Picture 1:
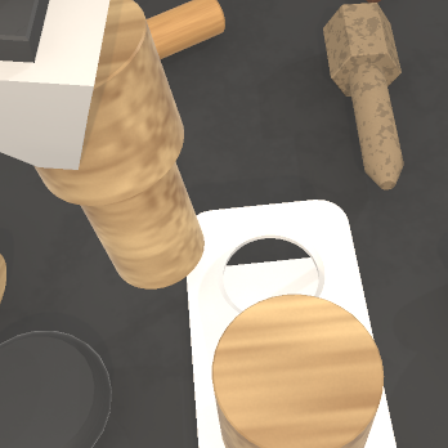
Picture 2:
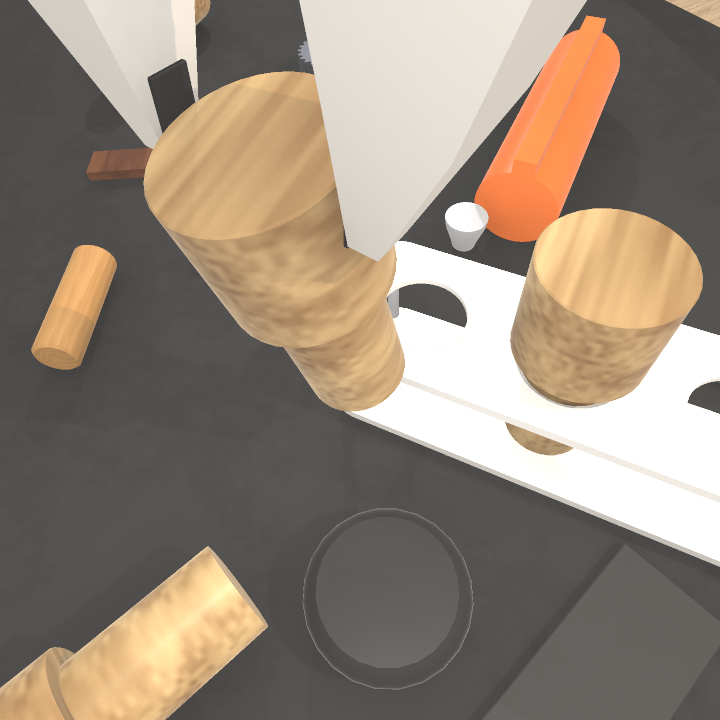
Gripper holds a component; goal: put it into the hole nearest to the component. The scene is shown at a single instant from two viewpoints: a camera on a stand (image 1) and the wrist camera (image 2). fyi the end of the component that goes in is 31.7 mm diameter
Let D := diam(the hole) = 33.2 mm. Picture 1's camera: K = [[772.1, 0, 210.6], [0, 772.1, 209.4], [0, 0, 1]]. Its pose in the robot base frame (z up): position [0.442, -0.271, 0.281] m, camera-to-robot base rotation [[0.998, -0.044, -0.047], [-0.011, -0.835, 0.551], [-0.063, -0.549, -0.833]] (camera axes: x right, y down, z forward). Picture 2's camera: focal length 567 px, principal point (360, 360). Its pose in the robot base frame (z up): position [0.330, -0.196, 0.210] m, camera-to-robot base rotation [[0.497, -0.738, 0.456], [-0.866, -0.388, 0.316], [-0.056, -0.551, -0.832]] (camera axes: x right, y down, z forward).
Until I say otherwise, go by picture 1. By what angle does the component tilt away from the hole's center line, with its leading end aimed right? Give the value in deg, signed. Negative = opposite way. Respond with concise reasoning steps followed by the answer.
Leading end at (159, 249)
50 mm back along its center line: (112, 150)
If it were straight, that would be at (138, 160)
The difference has a component of 25.2 px left
At about 3.47 px/mm, that's 25.2 / 3.47 = 7.3 mm
Its tail end leans asin(7.3 / 50) = 8° that way, so its leading end points right
=> 8
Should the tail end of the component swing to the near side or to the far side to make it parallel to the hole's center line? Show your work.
Leading end at (159, 249)
50 mm back along its center line: (112, 150)
If it were straight, that would be at (138, 160)
The difference has a component of 15.7 px to the far side
At about 2.74 px/mm, that's 15.7 / 2.74 = 5.7 mm
Its tail end leans asin(5.7 / 50) = 7° that way, so its leading end points to the near side
=> Near side
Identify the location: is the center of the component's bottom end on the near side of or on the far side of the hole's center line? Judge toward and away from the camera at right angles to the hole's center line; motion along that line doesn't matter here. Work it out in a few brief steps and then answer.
Picture 1: leading end at (159, 249), hole at (270, 273)
Picture 2: leading end at (356, 366), hole at (422, 310)
Let g be the gap along the axis, d the offset away from picture 1's camera, and s the offset to the right in picture 1
s ≈ -36.9 mm
In picture 1 it looks 7.6 mm out along the axis: 0.48 g + 0.87 d + 0.13 s = 7.6
In picture 2 it looks -20.1 mm across the axis (right is positive): -0.95 d + 0.32 s = -20.1
Solving: g = 10.0 mm, d = 8.7 mm
=> Far side
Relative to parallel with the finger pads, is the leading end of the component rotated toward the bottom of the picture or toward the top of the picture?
Down
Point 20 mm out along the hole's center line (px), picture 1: (270, 243)
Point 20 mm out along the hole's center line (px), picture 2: (424, 273)
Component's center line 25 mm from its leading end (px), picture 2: (336, 326)
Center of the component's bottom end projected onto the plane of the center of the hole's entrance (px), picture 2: (358, 382)
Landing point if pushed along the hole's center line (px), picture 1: (162, 263)
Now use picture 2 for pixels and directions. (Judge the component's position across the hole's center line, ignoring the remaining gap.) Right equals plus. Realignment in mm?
22.9 mm
